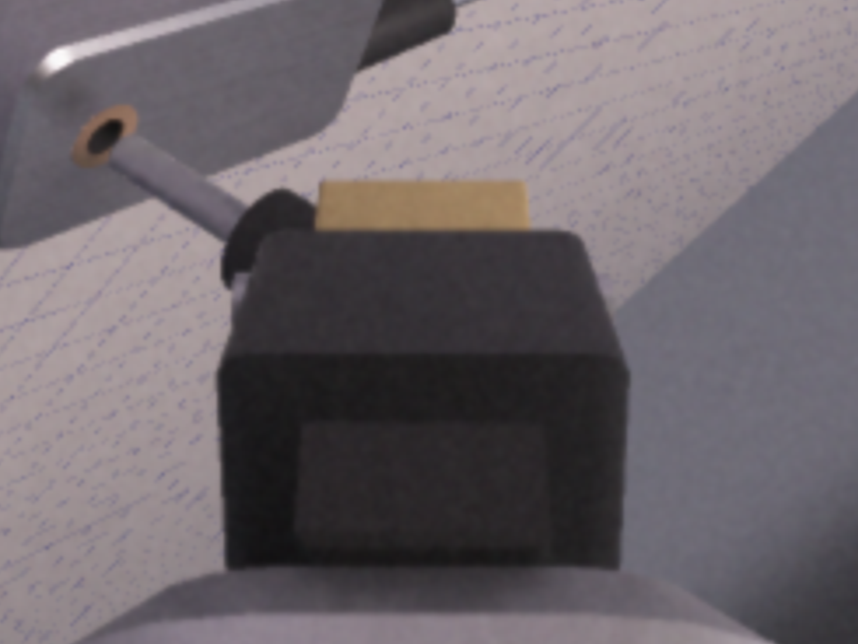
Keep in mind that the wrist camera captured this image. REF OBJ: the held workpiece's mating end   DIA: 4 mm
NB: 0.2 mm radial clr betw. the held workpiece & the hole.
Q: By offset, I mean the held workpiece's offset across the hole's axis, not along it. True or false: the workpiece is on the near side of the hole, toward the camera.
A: True
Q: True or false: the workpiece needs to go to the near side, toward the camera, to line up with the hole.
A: False
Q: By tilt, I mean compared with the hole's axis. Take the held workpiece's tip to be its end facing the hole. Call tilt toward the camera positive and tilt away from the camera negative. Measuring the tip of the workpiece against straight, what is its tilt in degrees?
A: -4°
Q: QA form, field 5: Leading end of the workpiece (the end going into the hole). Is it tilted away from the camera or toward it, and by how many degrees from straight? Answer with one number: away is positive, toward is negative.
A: 4°
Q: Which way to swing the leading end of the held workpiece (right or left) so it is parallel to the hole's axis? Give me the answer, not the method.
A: Right
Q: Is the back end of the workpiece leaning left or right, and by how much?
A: Right, 10°
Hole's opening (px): [105, 136]
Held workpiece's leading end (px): [120, 150]
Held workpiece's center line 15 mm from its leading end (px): [236, 224]
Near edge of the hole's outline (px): [96, 127]
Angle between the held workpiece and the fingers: 52°
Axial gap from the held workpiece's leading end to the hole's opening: 3.8 mm
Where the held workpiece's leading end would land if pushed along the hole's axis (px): [96, 125]
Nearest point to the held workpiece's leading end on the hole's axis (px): [128, 160]
